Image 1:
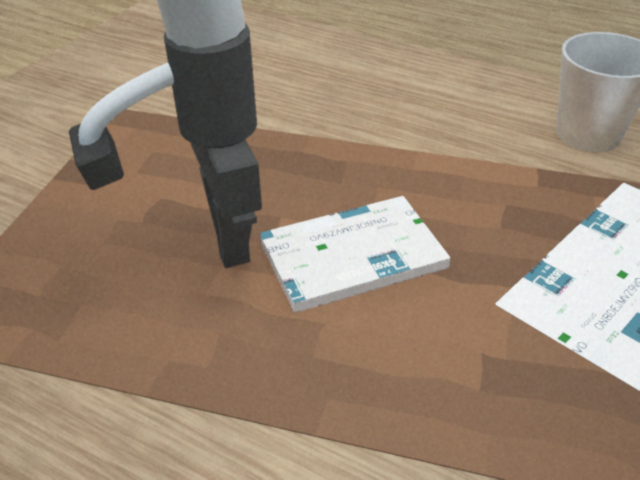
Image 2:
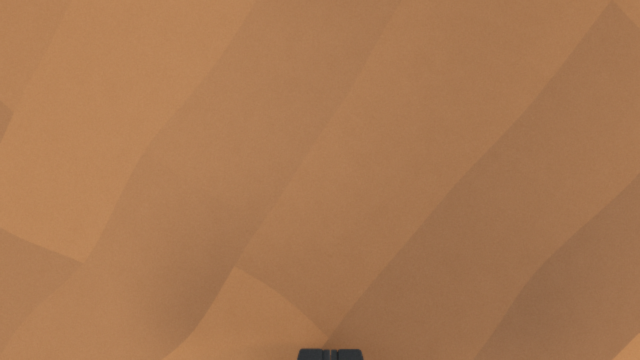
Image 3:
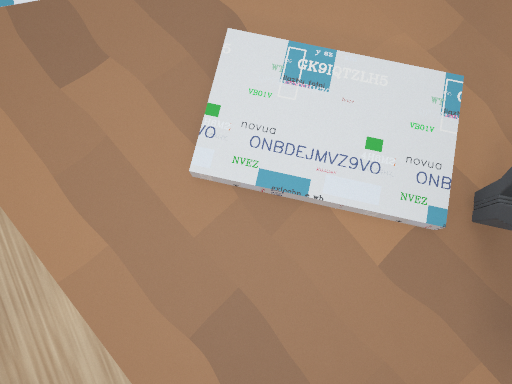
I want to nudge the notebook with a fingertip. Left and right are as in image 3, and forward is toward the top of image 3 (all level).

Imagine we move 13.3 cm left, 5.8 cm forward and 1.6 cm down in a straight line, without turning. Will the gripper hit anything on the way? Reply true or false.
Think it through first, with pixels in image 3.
Path of the gripper's tip: [493, 211] to [241, 118]
Height above the table: 0.5 cm to -1.1 cm
After 1.6 cm, a finger hits the notebook at [442, 195].
Answer: true
